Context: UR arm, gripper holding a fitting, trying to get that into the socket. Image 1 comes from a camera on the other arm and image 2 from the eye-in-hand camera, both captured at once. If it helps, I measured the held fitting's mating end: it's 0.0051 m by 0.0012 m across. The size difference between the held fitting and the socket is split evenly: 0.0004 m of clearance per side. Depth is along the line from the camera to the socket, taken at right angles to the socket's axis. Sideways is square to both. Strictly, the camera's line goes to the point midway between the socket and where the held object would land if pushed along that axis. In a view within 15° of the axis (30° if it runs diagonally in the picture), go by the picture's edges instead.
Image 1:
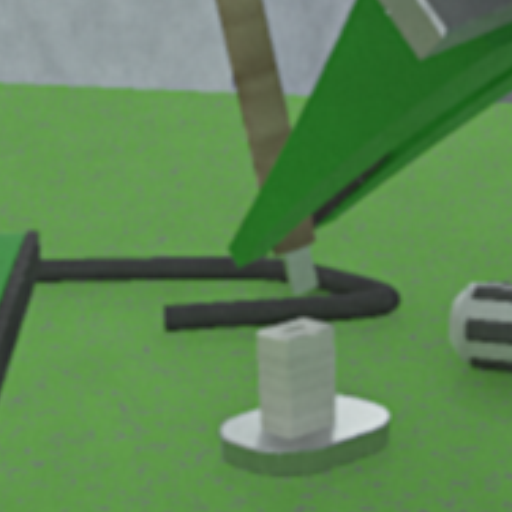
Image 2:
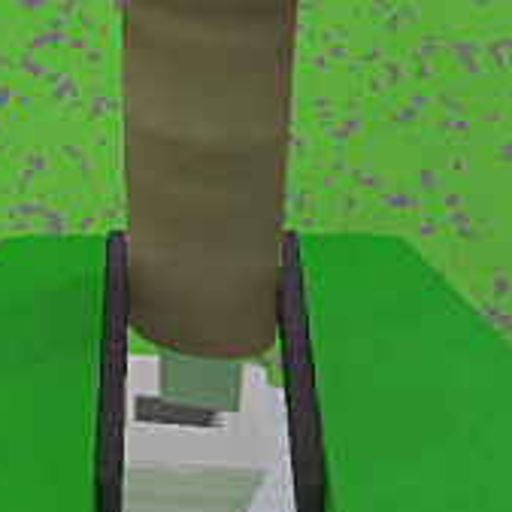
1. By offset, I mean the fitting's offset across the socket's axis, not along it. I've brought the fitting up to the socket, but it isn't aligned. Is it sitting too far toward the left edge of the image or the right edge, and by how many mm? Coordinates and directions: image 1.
The right edge, 2.0 mm

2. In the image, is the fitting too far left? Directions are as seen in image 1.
No

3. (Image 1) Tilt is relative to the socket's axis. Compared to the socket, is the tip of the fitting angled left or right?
Right.

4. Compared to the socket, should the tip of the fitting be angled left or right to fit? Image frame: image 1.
Left.

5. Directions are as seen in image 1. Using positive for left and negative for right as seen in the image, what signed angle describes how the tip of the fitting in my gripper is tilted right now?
-10.3°

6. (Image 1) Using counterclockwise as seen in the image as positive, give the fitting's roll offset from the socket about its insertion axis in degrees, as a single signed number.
-10.9

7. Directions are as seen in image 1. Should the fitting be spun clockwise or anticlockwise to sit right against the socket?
anticlockwise

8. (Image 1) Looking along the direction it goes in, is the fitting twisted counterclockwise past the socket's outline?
No.

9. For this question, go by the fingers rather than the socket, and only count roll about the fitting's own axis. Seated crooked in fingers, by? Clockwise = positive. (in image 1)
+10.9°

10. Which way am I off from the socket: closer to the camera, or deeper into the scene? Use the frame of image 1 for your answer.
Closer to the camera.

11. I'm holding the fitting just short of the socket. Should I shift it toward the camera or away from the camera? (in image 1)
I should shift it away from the camera.

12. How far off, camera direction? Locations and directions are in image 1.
2.1 mm too close to the camera.

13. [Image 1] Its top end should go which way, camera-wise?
Away from the camera.

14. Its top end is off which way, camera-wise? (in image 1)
Toward the camera.
